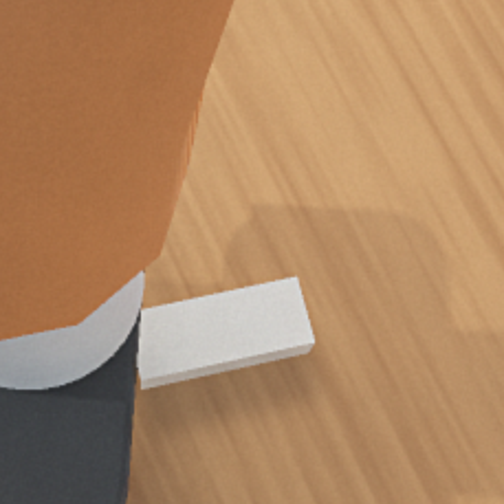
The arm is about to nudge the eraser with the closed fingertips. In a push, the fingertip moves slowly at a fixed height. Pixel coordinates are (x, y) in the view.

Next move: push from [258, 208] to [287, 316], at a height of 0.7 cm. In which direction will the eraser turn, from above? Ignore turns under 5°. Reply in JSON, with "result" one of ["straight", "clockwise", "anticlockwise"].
{"result": "clockwise"}
